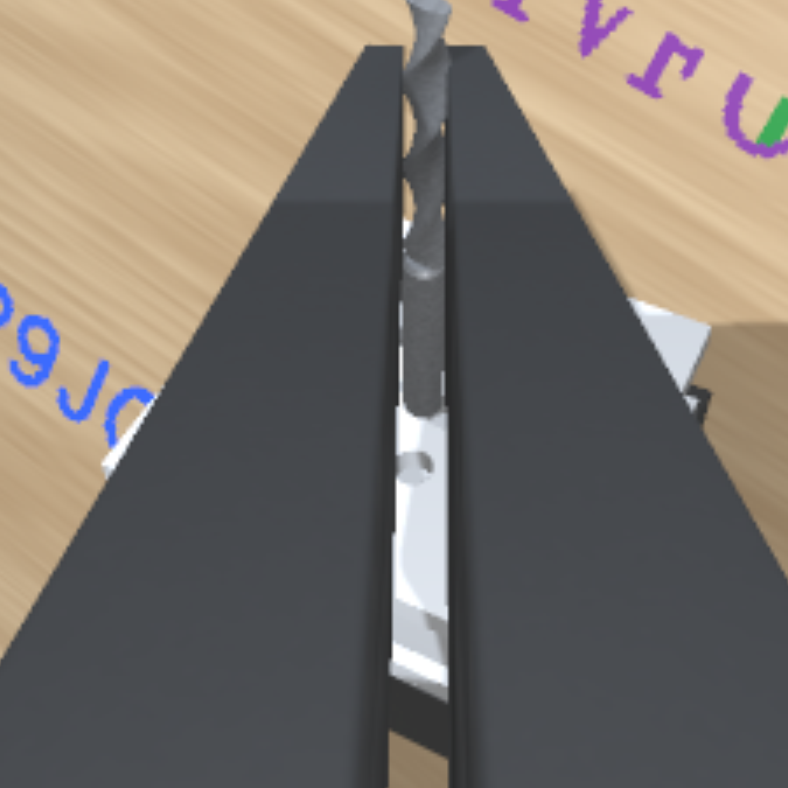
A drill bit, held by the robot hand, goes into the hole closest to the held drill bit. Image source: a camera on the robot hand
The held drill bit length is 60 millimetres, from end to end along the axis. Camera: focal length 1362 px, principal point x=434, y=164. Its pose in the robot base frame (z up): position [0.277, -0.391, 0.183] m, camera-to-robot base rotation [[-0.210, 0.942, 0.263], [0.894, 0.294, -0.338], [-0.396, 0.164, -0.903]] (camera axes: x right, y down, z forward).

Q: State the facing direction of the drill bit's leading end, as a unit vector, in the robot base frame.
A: [0.81, -0.08, -0.58]
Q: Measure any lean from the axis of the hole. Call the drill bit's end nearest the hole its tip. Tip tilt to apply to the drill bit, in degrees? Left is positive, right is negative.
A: -2°
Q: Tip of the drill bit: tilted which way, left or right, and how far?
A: 2° to the left
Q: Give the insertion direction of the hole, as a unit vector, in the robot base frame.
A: [0.86, 0.00, -0.51]
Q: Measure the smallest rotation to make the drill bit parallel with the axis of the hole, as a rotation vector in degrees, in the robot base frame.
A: [2, -5, 4]
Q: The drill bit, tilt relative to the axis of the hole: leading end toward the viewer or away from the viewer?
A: away
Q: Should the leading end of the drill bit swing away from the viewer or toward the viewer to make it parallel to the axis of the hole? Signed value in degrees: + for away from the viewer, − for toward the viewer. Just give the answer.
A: -7
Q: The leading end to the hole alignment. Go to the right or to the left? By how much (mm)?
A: 1.5 mm left
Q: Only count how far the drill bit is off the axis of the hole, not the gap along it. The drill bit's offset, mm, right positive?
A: 1.5 mm
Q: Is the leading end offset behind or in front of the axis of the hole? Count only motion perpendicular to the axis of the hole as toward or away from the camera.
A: behind
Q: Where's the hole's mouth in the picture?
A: x=412, y=466
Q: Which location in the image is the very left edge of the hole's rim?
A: x=392, y=467
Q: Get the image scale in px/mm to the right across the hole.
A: 8.8
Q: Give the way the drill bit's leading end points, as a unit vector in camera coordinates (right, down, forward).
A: [-0.01, 0.64, 0.76]
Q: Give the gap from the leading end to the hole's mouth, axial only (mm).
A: 9.8
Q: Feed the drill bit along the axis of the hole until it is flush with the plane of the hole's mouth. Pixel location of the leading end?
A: x=425, y=454
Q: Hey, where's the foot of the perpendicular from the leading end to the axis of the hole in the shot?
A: x=409, y=414
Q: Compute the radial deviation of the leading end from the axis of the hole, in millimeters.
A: 2.1
